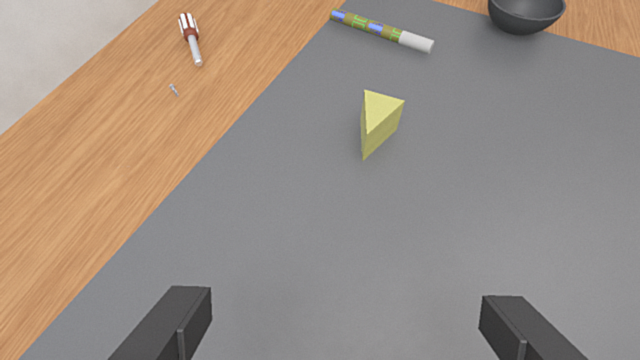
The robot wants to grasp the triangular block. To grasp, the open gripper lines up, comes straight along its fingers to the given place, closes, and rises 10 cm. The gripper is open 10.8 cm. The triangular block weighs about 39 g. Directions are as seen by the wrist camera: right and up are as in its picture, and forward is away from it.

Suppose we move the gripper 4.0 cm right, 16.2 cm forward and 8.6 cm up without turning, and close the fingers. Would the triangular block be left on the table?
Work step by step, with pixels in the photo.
Open fingertips: [316, 139] and [440, 142]
Their height above the table: 4.0 cm
Way in: clear.
Between the pads: nothing. They close 0.5 cm short of it.
Answer: Yes.

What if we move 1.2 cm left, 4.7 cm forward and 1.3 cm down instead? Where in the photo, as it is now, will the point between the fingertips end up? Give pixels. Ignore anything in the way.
[316, 299]

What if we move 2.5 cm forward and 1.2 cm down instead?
[341, 312]

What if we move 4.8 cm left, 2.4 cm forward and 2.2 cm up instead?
[240, 241]

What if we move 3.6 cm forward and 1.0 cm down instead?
[340, 300]
